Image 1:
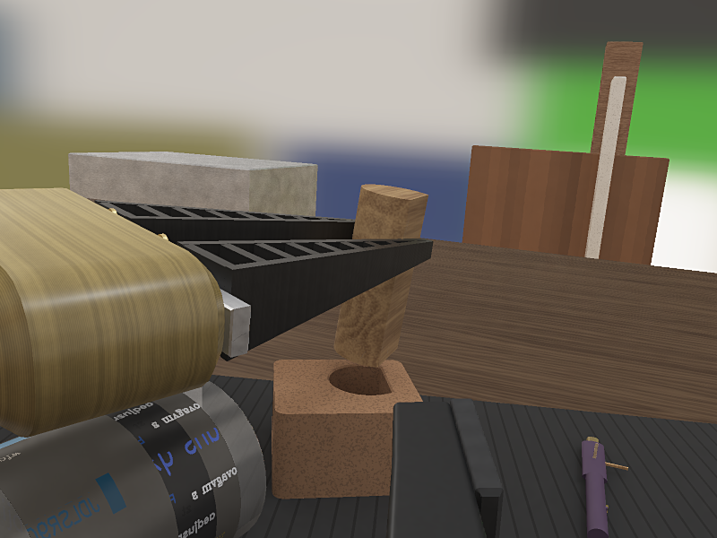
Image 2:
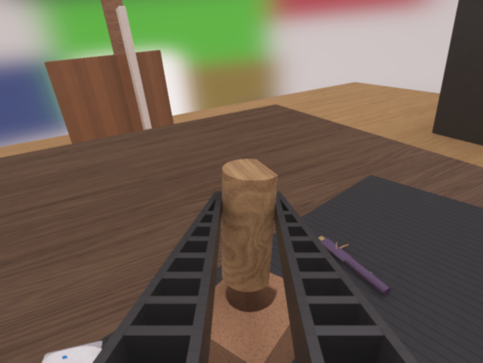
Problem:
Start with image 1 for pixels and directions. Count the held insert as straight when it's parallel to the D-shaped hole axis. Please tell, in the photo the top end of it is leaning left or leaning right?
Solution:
right

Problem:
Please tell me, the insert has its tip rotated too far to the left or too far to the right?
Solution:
Too far to the left.

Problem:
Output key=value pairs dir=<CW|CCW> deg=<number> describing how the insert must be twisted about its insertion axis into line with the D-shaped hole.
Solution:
dir=CCW deg=30.7

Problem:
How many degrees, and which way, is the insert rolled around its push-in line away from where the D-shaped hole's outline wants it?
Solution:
30.7° clockwise.

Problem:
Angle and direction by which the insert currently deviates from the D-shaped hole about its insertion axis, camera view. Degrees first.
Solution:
30.7° clockwise

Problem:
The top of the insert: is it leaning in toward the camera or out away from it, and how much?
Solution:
In toward the camera, 2.6 degrees

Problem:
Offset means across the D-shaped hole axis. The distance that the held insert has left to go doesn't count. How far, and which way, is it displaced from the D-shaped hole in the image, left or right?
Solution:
1 mm right

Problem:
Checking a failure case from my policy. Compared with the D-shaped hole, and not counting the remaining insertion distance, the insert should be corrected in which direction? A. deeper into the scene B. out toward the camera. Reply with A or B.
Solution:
B
